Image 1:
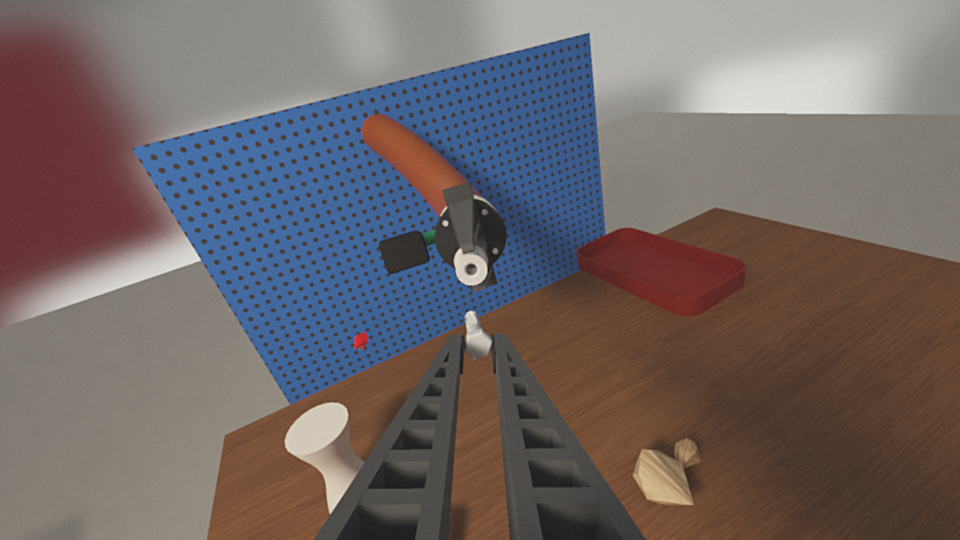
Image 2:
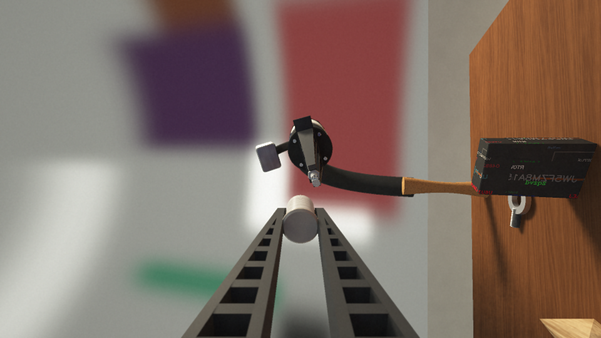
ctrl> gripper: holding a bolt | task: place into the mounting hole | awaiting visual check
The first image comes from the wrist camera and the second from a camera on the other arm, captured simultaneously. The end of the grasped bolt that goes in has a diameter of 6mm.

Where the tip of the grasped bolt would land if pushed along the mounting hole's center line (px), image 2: [320, 201]
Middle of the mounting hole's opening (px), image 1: [471, 270]

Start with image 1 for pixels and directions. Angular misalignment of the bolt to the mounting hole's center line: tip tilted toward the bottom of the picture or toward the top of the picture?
Down

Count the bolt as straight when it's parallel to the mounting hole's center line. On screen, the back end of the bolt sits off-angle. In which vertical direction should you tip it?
Down
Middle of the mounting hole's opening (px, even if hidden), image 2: [300, 207]

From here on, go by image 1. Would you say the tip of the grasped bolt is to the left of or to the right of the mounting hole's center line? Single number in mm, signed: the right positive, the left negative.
-0.5
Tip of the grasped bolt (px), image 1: [471, 317]
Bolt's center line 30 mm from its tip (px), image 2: [313, 175]

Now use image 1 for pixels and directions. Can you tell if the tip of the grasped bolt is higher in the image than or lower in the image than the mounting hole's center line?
Lower

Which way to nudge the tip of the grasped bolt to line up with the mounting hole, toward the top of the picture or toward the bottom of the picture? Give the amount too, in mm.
Up, 12.9 mm
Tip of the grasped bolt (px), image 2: [316, 183]
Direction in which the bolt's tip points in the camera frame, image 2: [0.01, 0.17, -0.99]

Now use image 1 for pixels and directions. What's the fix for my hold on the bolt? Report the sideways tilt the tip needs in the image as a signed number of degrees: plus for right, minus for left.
3°

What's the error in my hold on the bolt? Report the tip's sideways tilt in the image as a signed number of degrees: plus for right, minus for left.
-3°
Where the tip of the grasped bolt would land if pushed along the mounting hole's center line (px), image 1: [470, 293]
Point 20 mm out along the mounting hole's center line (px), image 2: [300, 196]
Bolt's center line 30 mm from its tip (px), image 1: [477, 341]
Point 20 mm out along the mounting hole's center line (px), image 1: [472, 279]
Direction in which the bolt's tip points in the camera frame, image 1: [-0.09, -0.19, 0.98]

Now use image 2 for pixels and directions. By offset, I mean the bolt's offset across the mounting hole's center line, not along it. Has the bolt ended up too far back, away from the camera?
No

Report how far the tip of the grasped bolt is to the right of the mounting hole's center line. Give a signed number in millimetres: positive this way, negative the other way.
12.6

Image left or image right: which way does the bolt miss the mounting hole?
Image right
